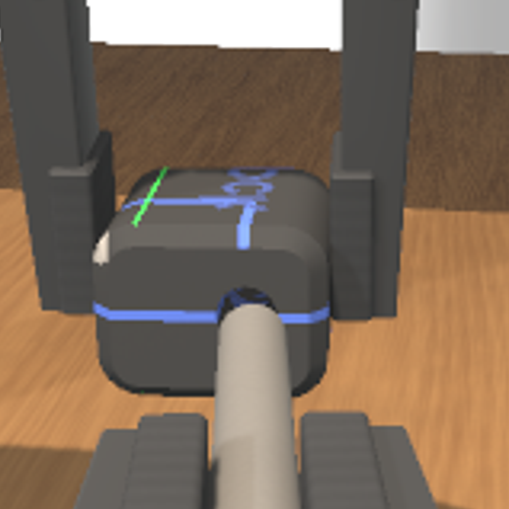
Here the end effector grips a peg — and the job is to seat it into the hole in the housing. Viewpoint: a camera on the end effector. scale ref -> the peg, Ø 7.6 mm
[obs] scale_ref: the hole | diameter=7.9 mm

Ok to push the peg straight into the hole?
No. Swing the peg's back end 4° left and 6° away from the camera, pivoting on its leading end. Shift the peg 1.3 mm left and 6.1 mm away from the camera. Then slide it straight in.
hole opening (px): (246, 315)
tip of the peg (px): (252, 336)
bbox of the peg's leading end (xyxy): [219, 304, 286, 367]
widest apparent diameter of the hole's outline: 61 px
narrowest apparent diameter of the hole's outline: 56 px
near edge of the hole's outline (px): (253, 288)
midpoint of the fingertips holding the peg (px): (254, 495)
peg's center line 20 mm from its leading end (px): (253, 402)
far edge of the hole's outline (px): (240, 342)
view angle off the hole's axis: 23°
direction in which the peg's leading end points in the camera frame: [-0.02, -0.23, 0.97]
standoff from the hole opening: 19.5 mm
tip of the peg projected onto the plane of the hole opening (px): (266, 274)
